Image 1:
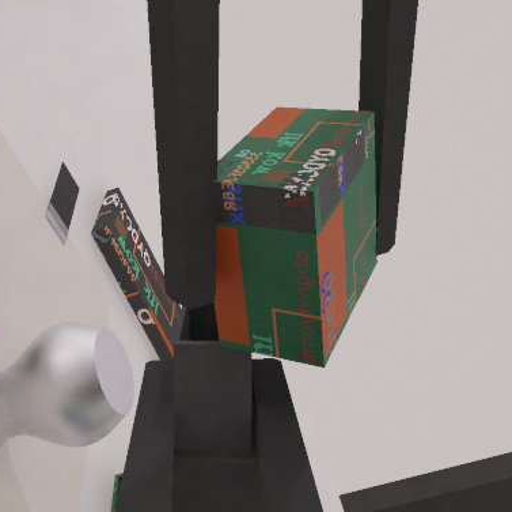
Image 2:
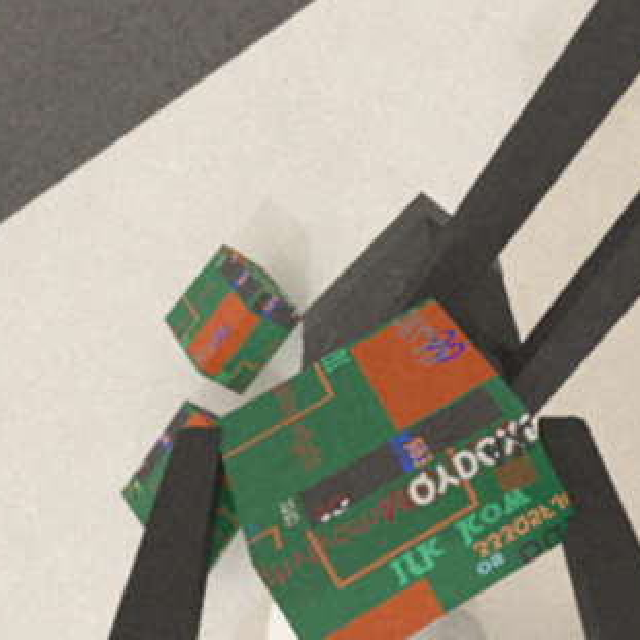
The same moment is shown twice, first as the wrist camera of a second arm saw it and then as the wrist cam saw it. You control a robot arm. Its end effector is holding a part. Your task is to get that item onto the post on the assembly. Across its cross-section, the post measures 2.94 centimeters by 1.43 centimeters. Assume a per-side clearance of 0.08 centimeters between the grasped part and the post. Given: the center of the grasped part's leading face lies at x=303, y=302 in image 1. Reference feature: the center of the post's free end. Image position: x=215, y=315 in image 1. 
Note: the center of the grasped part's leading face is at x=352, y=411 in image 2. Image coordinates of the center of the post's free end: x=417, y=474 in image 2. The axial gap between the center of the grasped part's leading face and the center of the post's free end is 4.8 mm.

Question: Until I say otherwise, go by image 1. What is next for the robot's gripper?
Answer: Swing the part's rear end 5.7° to the right and 14.6° away from the viewer, pivoting on its leading end. Turn it 24.5° anticlockwise, as seen from its rear end. Shift the part 17.3 mm to the left and 4.2 mm away from the viewer. Then slide it straight on.
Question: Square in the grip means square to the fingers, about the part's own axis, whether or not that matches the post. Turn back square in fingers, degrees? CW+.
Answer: +23.9°
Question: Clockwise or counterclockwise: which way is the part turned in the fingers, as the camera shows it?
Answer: counterclockwise
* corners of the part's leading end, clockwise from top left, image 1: x=288, y=251, x=377, y=263, x=324, y=369, x=220, y=346
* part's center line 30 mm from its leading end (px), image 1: x=293, y=159
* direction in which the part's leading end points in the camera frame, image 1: [0.12, 0.90, 0.42]
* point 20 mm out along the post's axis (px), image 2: x=426, y=570
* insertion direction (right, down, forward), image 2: [-0.03, -0.36, 0.93]
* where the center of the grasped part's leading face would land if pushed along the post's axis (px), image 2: x=352, y=391
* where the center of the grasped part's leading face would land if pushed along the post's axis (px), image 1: x=303, y=326
